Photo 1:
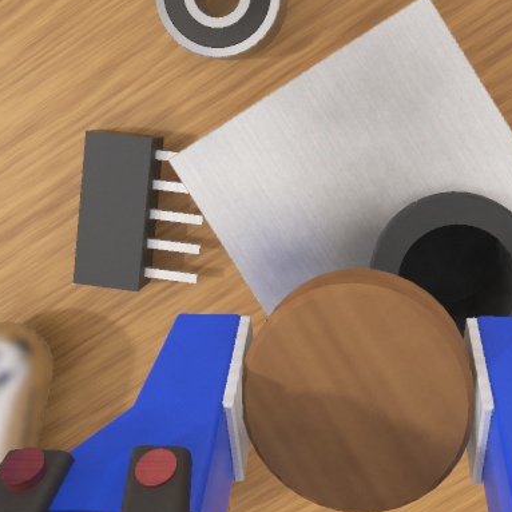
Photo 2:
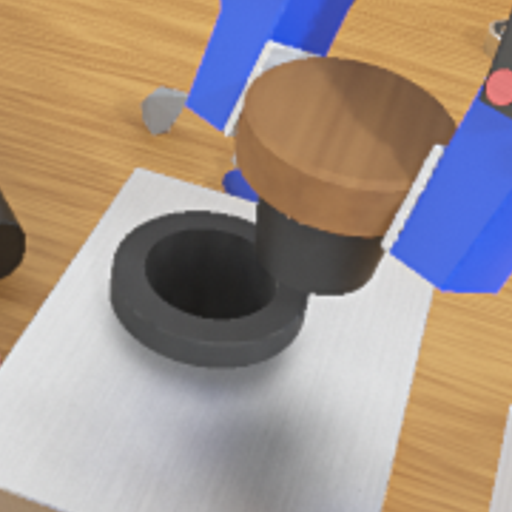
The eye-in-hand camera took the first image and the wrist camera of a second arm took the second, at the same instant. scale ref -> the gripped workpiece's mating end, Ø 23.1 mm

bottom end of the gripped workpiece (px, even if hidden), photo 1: [369, 333]
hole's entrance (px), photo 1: [457, 283]
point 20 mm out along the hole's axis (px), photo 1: [470, 316]
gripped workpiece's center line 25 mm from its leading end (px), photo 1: [356, 395]
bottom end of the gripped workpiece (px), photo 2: [314, 251]
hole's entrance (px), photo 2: [211, 271]
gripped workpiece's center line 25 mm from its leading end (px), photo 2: [350, 127]
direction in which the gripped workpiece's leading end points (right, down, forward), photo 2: [-0.14, 0.80, 0.58]
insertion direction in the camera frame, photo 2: [-0.11, 0.83, 0.55]
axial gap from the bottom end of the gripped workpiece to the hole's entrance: 14.8 mm
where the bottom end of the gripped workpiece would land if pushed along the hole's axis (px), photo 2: [298, 319]
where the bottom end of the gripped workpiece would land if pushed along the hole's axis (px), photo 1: [371, 307]
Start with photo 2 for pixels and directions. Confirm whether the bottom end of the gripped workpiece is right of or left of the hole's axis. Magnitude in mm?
right, 16.1 mm
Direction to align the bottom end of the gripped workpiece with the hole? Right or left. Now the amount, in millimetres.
left, 16.1 mm
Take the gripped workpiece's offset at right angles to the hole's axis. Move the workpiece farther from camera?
Yes
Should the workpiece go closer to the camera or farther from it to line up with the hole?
Farther
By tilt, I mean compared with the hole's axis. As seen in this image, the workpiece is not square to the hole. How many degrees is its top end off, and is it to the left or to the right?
2 degrees, to the right
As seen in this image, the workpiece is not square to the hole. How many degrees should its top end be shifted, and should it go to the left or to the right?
2 degrees, to the left
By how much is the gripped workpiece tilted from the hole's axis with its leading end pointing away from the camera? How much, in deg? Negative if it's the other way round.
+2
